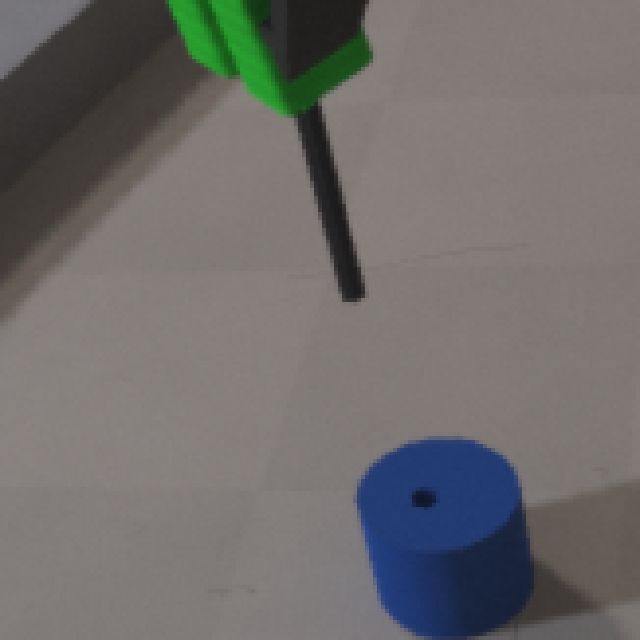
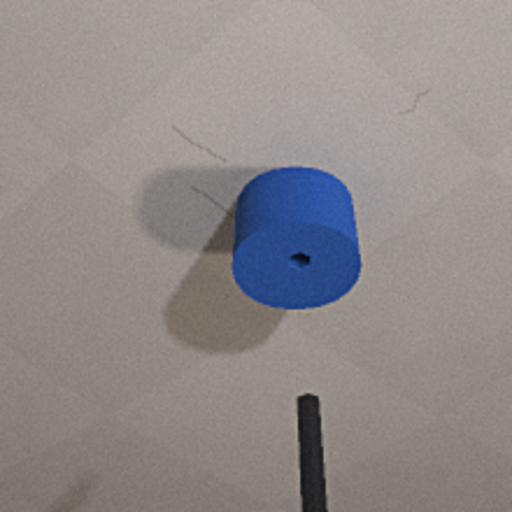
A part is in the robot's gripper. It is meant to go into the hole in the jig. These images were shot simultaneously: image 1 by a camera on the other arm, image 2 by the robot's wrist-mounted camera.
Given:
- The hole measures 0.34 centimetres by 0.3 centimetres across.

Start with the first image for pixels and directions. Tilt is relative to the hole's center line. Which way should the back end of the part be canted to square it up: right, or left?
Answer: It should be canted right.

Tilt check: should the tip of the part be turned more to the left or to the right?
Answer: left

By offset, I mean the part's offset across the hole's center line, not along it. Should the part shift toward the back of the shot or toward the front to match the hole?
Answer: Toward the back

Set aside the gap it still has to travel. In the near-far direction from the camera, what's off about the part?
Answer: It's too near the camera.

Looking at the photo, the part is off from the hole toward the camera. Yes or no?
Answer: Yes

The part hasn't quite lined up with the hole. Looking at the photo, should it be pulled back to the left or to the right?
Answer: It should be pulled back to the right.

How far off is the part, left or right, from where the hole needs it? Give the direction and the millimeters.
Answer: 3.3 mm left
